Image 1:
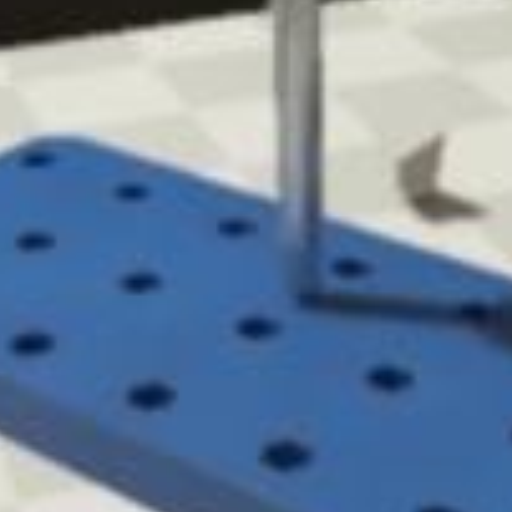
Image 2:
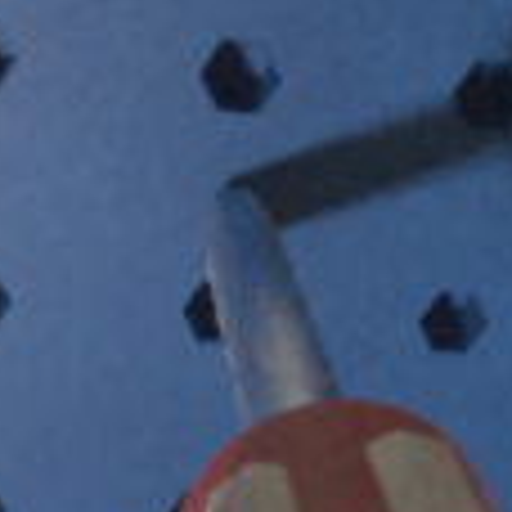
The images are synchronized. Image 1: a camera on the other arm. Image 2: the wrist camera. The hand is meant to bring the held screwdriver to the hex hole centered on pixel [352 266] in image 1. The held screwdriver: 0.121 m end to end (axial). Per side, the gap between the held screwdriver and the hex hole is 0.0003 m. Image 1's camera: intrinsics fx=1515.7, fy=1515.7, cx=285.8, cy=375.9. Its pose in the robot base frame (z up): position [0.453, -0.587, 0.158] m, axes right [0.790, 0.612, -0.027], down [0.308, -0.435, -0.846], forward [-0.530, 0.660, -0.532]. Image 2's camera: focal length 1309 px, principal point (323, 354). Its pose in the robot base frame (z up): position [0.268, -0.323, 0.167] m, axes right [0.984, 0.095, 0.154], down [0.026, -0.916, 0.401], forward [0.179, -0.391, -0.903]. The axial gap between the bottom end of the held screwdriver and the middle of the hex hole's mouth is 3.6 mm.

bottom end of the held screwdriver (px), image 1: (303, 284)
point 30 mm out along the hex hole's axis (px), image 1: (352, 135)
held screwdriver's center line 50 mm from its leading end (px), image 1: (298, 48)
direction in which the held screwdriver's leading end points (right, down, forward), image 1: [0.02, 0.85, 0.53]
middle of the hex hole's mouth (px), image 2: (241, 76)
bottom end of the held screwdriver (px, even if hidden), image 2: (234, 220)
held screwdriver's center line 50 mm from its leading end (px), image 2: (286, 389)
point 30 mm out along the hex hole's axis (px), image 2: (270, 138)
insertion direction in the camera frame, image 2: [-0.15, -0.40, 0.90]
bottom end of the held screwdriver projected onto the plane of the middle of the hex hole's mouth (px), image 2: (231, 211)
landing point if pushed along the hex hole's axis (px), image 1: (303, 299)

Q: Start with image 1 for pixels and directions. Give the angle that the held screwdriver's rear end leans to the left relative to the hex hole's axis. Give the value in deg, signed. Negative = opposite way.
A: 0

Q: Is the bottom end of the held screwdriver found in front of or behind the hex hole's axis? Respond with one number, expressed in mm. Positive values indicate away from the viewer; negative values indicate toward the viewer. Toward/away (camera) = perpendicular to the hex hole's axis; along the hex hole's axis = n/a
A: -14

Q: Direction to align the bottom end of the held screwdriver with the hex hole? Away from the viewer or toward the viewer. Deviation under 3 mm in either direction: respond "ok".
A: away

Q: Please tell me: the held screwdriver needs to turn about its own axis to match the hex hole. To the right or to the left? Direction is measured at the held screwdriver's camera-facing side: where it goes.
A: left

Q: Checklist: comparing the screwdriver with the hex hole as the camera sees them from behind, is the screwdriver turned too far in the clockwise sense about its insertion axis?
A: No
